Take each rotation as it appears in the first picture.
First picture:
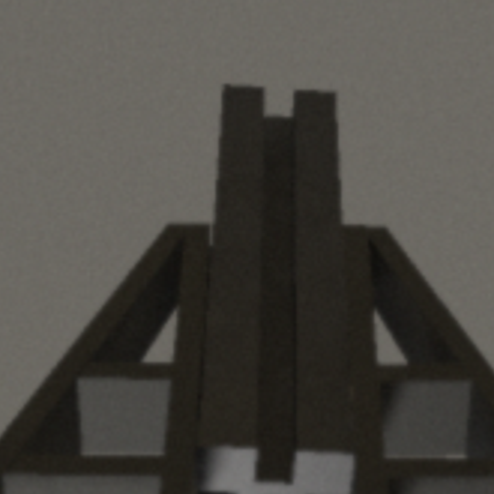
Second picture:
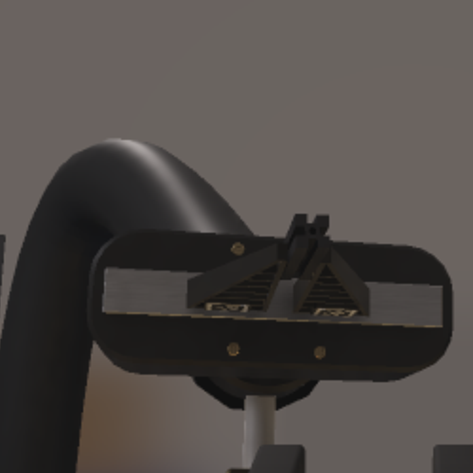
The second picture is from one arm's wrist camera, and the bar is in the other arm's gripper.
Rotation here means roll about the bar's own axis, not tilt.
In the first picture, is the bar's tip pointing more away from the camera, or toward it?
Away
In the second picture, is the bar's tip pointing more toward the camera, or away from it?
Toward
